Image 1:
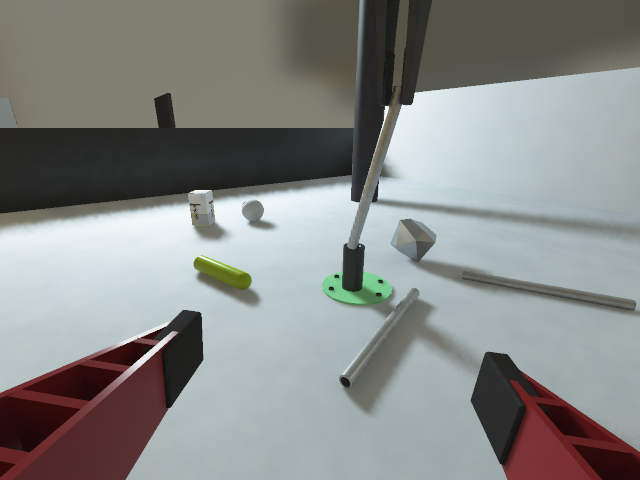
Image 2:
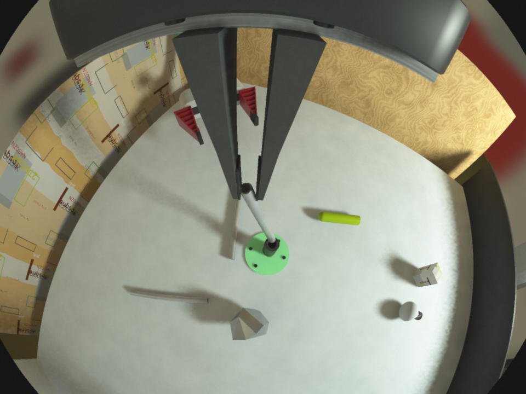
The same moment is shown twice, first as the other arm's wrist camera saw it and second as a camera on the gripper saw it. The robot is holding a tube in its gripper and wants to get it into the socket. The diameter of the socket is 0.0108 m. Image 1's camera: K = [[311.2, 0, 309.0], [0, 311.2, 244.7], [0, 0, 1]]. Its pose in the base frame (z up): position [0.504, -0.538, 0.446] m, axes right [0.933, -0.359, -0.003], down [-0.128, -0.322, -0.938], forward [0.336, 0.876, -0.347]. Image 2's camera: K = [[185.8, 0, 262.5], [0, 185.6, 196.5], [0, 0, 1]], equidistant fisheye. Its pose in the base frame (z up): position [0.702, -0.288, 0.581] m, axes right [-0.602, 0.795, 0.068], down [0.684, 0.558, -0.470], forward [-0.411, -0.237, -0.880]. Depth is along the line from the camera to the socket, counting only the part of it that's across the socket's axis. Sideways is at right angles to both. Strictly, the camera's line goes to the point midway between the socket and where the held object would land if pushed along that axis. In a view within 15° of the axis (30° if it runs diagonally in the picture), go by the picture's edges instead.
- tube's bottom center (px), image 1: (351, 246)
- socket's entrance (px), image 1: (354, 246)
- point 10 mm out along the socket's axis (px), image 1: (354, 235)
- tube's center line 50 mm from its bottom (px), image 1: (367, 195)
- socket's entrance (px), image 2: (272, 243)
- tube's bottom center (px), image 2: (271, 239)
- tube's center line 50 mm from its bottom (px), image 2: (265, 227)
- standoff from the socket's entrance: 1.3 mm
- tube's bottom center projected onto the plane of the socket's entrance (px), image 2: (271, 239)
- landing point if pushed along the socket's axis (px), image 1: (351, 248)

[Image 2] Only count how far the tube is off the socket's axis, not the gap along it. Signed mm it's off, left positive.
2.8 mm

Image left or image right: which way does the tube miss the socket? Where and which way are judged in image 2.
Image left

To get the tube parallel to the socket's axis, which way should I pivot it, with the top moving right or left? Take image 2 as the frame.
right

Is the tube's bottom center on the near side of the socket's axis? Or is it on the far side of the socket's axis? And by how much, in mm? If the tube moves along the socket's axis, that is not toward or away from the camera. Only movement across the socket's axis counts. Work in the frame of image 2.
far side, 5.2 mm

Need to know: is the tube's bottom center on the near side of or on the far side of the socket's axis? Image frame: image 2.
far side
